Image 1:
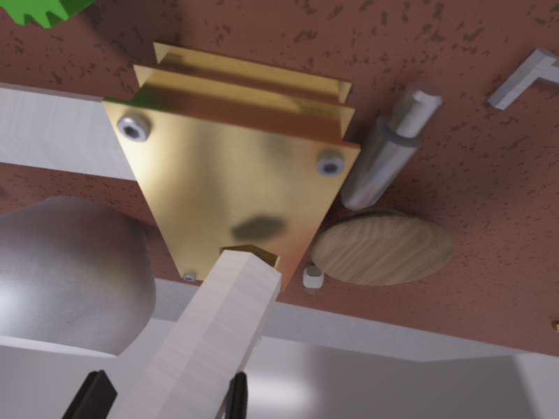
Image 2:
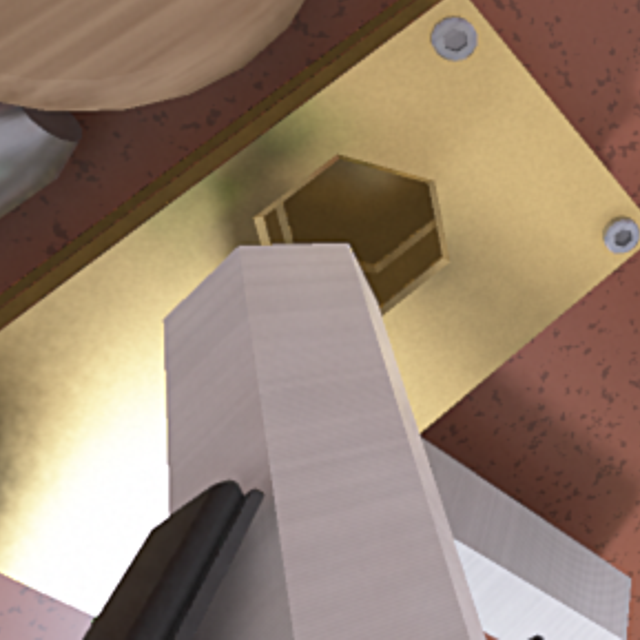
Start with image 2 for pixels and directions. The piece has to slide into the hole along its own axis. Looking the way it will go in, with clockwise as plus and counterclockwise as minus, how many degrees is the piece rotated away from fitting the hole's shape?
-7.7°
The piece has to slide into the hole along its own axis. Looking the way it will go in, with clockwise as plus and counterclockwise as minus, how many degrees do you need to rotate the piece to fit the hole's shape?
+7.7°
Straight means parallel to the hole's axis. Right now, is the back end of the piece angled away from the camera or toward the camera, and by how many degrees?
Away from the camera, 13.2 degrees
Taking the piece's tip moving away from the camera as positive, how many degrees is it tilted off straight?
-13.2°
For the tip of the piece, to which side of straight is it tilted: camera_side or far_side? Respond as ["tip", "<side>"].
["tip", "camera_side"]
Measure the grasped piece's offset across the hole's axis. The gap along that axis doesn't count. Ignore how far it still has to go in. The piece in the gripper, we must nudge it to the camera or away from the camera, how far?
To the camera, 6.9 mm.
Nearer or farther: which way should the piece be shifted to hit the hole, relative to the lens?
Nearer
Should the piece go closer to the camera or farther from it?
Closer
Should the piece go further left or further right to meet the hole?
right
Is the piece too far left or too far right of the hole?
left
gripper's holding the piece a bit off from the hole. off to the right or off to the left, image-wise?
to the left
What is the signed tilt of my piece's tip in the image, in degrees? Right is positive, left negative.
-13.5°
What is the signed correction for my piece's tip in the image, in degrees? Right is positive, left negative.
13.5°
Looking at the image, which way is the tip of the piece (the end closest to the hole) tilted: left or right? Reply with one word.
left
